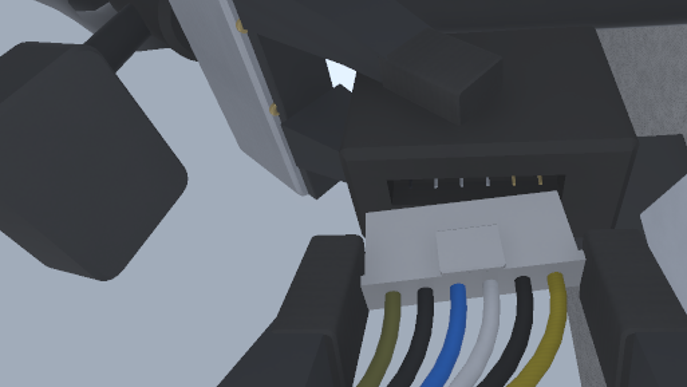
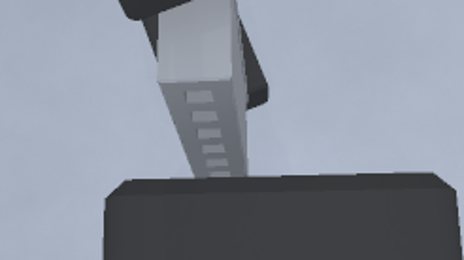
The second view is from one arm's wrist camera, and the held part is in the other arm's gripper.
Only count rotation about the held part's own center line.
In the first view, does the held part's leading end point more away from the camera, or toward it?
Away
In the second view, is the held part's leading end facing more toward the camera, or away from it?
Toward
